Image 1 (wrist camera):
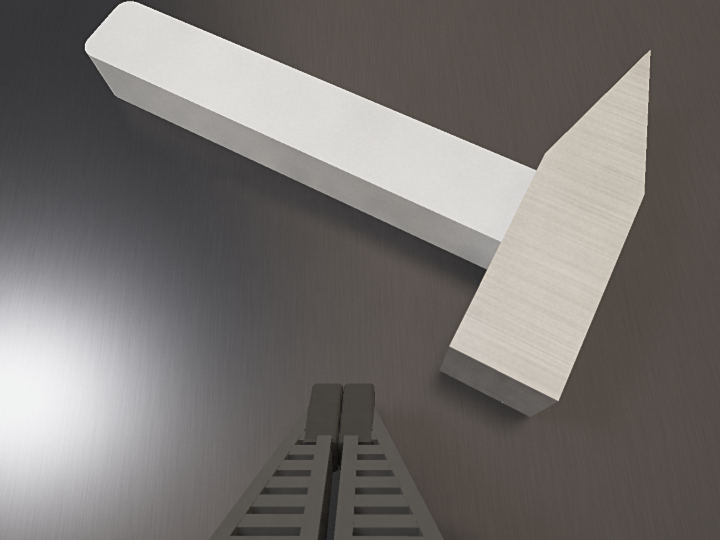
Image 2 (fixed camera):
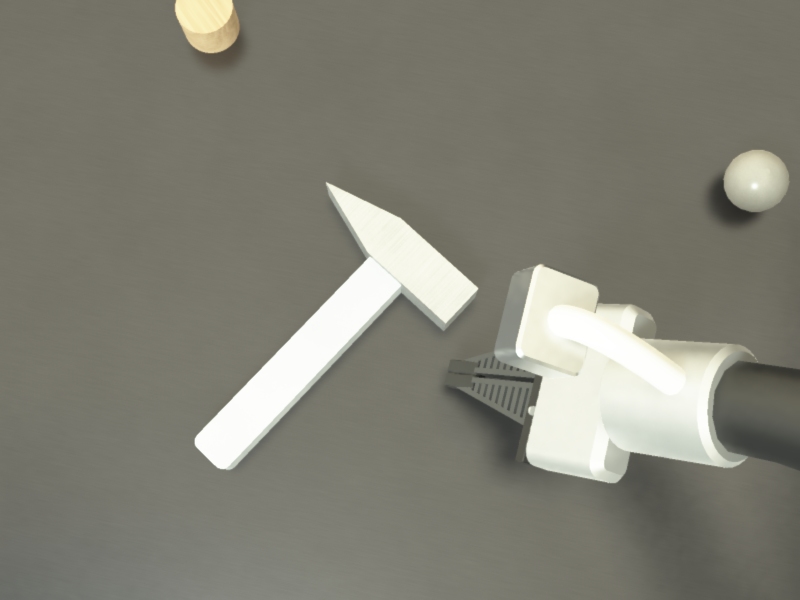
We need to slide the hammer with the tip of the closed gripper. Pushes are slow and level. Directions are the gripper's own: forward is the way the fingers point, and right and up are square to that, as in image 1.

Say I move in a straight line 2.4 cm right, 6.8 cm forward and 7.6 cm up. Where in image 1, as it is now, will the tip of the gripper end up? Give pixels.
(418, 83)

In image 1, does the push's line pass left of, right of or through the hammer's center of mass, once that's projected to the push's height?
Left of it

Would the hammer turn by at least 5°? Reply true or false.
true

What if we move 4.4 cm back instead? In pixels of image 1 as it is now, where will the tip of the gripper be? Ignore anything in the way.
(331, 521)

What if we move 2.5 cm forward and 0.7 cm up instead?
(348, 330)
